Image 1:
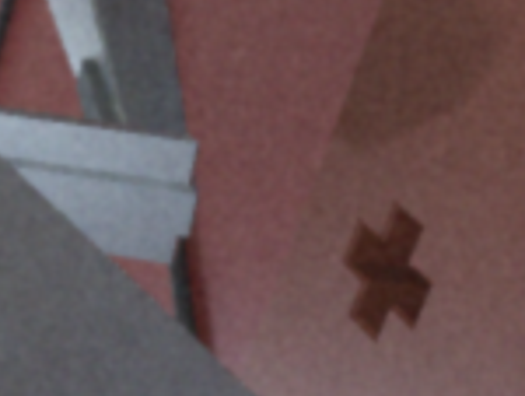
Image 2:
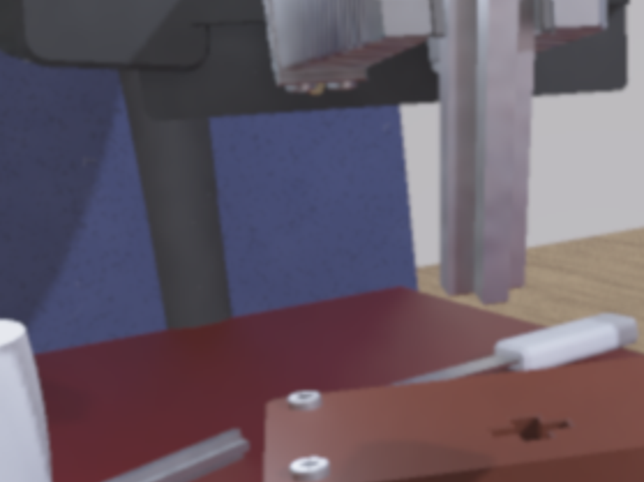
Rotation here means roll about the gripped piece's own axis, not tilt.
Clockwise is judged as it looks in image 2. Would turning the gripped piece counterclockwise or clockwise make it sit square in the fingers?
clockwise

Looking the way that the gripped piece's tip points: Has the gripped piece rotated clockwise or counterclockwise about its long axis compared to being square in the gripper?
counterclockwise

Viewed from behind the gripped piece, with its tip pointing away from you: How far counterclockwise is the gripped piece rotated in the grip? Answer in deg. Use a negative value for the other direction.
9
